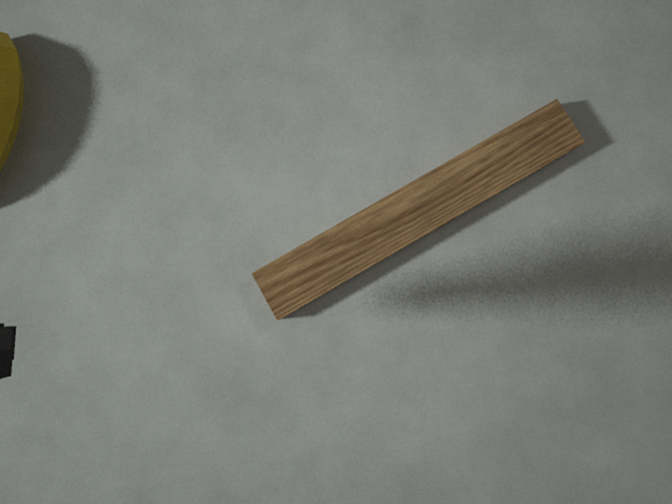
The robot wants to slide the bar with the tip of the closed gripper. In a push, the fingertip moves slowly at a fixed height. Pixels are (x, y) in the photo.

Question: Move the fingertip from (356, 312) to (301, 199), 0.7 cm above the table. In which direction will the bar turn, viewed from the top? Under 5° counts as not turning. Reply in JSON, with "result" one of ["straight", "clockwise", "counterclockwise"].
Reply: {"result": "clockwise"}
